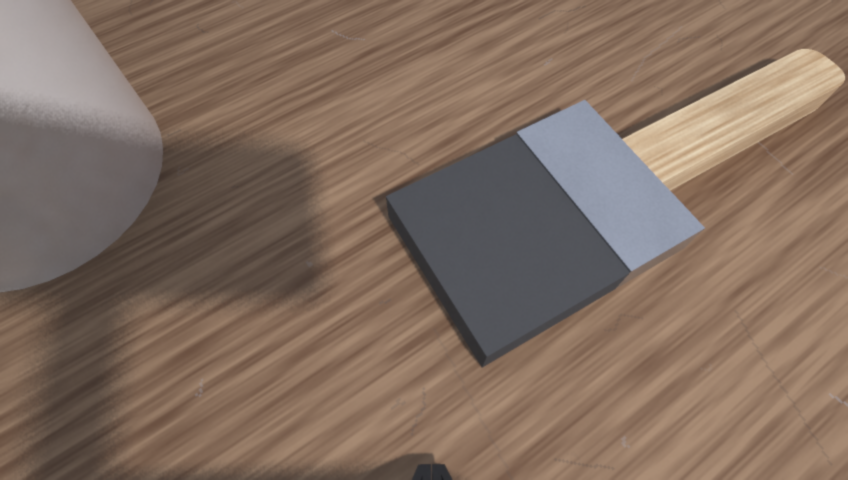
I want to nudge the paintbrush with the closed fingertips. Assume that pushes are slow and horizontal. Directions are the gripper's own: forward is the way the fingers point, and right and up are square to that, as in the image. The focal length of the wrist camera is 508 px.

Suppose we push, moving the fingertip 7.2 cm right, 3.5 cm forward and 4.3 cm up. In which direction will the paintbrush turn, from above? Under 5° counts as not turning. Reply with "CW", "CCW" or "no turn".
no turn
